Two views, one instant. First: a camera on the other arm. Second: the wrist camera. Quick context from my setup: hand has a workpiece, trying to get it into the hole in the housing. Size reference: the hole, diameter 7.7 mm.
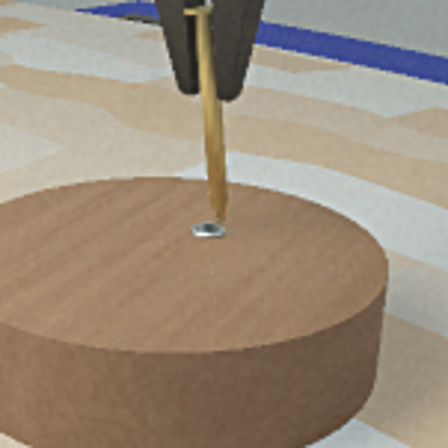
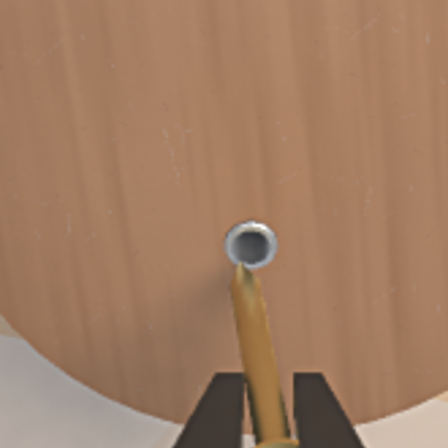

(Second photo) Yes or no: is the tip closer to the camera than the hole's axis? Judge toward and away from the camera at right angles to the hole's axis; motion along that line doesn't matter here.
no
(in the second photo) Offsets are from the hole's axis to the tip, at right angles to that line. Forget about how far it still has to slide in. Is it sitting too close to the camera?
No
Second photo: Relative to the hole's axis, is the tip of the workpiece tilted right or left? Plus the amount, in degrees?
left, 6.1°
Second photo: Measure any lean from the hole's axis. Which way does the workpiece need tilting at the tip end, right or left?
Right
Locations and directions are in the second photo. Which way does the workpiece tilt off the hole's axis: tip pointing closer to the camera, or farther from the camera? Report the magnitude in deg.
farther, 1.4°
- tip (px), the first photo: [220, 225]
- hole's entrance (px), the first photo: [208, 228]
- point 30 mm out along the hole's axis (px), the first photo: [211, 133]
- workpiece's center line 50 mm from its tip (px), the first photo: [208, 63]
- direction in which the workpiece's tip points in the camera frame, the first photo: [0.08, 0.91, 0.40]
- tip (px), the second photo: [240, 264]
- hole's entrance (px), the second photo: [251, 247]
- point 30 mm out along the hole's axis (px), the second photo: [249, 331]
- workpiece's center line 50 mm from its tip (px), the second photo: [268, 412]
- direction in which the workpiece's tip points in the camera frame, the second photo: [-0.11, -0.41, 0.91]
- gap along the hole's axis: 0.2 mm
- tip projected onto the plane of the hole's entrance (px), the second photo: [240, 263]
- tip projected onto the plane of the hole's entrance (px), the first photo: [220, 226]
